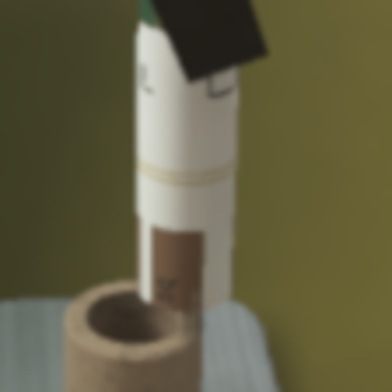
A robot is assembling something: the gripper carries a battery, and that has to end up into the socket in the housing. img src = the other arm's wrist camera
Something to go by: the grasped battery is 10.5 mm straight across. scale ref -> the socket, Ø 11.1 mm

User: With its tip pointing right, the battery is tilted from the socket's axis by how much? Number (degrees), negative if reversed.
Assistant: 1
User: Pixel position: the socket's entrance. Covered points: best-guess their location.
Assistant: (134, 317)
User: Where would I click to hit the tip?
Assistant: (184, 291)
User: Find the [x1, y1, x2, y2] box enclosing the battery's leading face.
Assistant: [139, 270, 230, 313]
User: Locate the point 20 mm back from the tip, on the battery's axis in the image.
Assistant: (187, 128)
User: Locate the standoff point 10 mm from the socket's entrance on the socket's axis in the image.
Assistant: (135, 241)
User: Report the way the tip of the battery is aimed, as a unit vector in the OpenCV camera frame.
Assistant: [0.04, 0.91, 0.42]
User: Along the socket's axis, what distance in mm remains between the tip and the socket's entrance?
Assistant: 3.2 mm
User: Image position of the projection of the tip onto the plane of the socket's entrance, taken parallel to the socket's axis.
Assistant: (184, 315)
